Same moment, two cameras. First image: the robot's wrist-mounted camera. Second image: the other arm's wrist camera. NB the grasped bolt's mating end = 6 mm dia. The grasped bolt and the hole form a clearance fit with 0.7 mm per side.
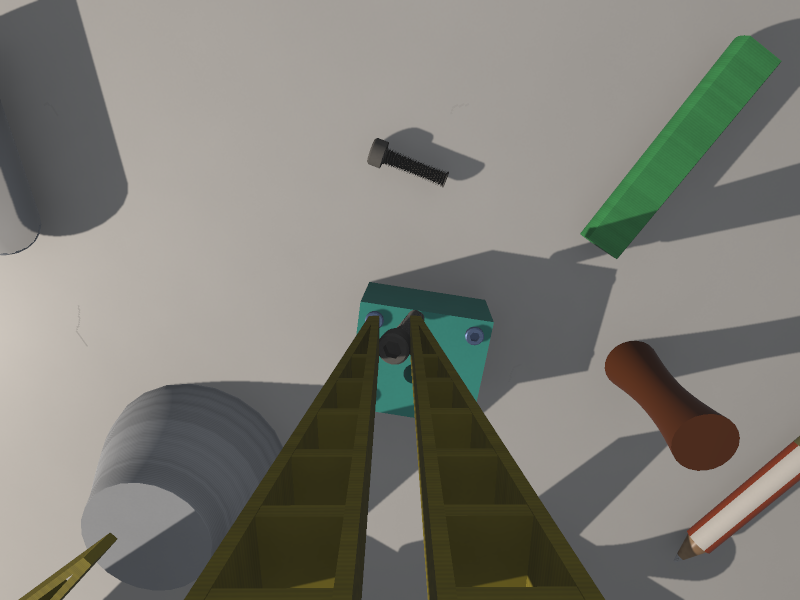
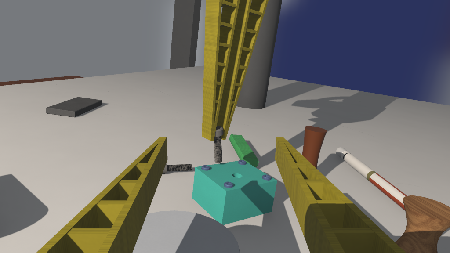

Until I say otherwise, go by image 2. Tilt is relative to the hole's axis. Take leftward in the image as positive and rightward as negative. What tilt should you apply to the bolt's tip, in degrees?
9°

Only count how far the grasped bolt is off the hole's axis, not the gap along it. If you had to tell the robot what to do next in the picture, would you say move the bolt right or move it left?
I'd say move it right.

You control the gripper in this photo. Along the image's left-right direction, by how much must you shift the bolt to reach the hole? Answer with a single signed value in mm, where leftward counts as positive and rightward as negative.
-15.1 mm

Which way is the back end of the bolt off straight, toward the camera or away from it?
Toward the camera, by 9°.

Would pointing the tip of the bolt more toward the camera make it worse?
No

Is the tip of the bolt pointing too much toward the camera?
No

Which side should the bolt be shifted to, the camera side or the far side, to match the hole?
The camera side, 15.2 mm.

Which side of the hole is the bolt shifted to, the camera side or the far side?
The far side, 15.2 mm.
